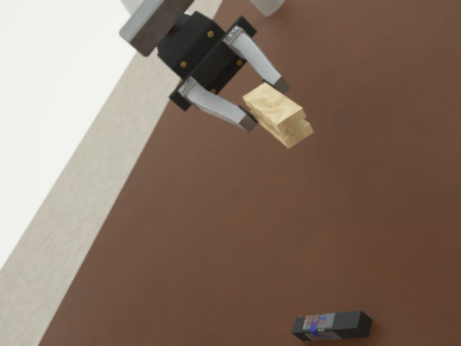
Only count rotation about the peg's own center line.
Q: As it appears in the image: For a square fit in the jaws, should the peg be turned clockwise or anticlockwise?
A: Anticlockwise
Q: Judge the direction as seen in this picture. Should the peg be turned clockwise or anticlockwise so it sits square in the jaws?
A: Anticlockwise
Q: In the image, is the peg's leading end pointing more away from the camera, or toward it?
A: Toward
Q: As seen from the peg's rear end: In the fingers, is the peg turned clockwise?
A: No
